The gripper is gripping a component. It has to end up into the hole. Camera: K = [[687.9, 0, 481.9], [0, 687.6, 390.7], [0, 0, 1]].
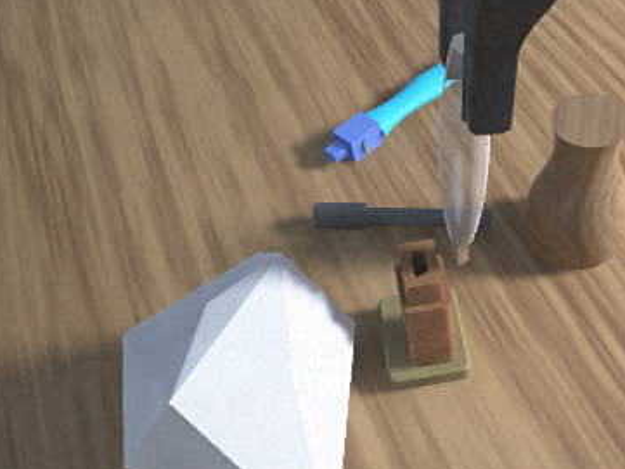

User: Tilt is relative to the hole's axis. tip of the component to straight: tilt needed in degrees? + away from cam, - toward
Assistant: +6.7°

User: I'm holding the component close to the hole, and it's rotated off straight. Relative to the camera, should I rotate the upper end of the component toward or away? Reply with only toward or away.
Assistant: toward

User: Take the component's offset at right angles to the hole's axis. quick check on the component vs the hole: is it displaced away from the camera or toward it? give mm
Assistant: away from the camera, 1.0 mm

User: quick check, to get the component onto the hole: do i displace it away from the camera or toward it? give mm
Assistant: toward the camera, 1.0 mm

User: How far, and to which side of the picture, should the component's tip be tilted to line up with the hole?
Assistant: 5.1° to the right

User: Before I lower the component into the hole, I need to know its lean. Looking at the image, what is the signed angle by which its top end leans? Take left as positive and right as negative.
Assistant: -5.1°
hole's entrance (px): (419, 263)
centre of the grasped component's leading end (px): (459, 254)
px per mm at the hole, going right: 3.6
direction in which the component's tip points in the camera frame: [-0.05, 0.60, 0.80]
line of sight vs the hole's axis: 41.0°
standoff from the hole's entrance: 0.6 mm
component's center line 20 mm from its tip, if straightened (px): (455, 201)
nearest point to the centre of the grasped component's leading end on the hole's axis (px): (419, 261)
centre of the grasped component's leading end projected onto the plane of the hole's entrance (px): (459, 256)
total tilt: 8.4°
